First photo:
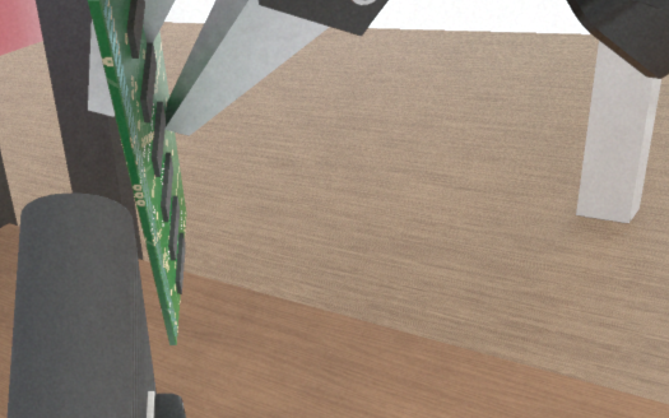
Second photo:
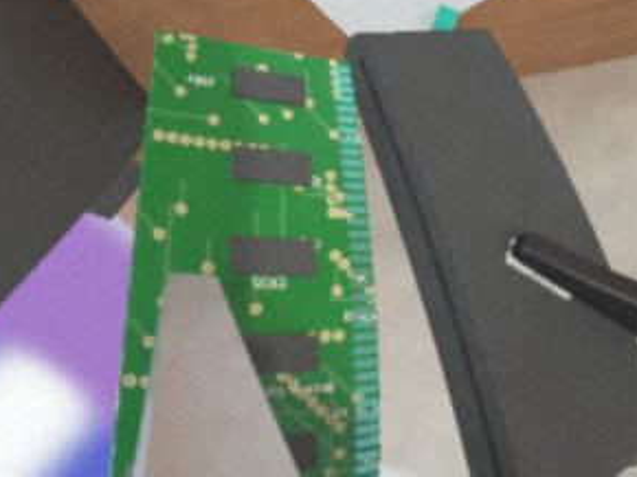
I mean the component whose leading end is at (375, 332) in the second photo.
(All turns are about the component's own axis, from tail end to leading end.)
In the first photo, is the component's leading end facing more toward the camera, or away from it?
Toward
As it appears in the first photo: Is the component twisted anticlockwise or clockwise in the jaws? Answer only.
Anticlockwise
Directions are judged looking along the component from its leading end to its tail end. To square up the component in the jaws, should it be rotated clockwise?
Yes
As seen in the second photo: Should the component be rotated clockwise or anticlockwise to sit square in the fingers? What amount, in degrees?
Anticlockwise, 26°
